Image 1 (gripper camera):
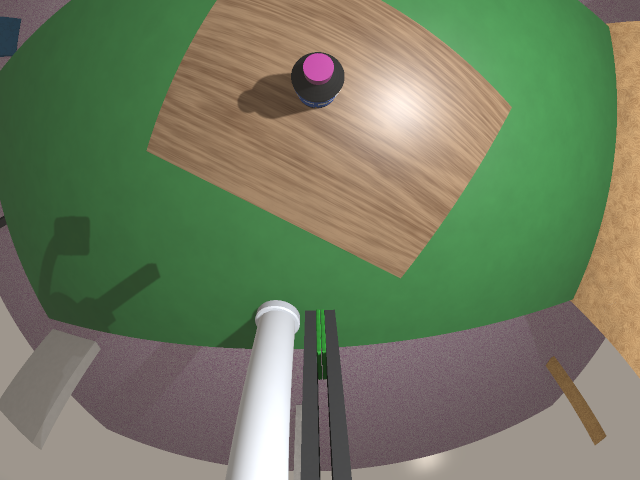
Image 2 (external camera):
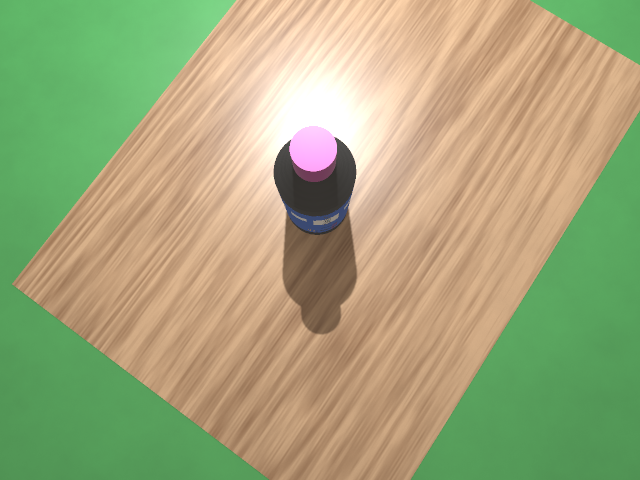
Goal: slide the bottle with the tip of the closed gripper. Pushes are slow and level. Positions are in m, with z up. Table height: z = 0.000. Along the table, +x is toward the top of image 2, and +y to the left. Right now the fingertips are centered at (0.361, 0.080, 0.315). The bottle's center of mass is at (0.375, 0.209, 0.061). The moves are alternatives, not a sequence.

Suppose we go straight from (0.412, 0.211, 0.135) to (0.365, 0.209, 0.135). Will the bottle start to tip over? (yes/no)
yes

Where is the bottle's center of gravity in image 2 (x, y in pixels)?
(316, 187)

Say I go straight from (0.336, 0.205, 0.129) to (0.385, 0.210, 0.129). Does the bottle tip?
Yes.
